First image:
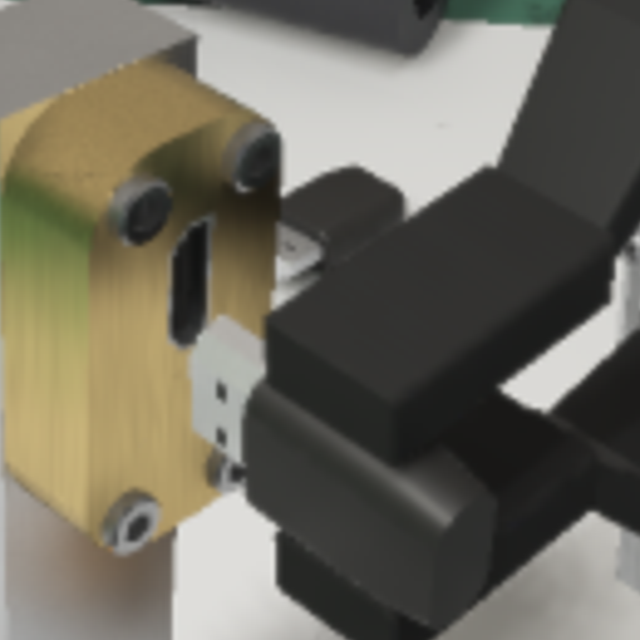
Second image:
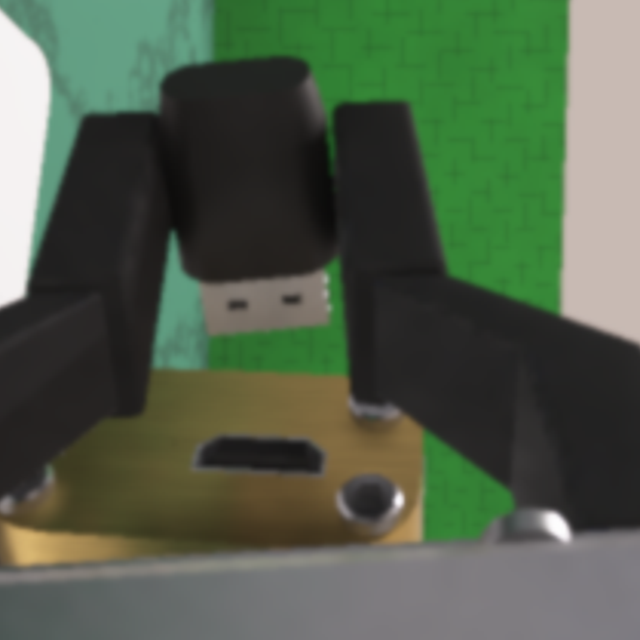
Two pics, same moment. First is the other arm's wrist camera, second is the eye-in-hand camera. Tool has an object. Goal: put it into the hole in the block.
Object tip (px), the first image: [206, 379]
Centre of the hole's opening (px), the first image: [189, 287]
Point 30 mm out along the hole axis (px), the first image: [413, 433]
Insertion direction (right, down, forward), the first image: [-0.66, -0.51, 0.54]
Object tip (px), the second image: [269, 318]
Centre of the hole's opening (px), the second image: [260, 454]
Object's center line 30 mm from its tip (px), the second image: [237, 92]
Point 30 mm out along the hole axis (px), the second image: [244, 237]
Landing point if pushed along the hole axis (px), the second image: [274, 396]
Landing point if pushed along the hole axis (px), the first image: [119, 321]
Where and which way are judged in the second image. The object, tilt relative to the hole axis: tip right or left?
Right
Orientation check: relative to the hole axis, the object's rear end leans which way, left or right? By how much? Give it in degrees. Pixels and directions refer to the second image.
Left, 3°
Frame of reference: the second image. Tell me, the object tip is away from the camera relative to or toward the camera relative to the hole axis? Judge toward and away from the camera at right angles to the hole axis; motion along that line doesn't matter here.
Away
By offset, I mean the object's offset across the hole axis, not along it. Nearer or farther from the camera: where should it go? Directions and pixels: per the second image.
nearer
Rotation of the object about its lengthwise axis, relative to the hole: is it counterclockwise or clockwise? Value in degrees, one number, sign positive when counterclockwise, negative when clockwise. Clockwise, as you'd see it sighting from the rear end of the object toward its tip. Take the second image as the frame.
8
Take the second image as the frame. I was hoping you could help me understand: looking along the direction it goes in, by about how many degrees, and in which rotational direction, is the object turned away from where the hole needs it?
8° counterclockwise
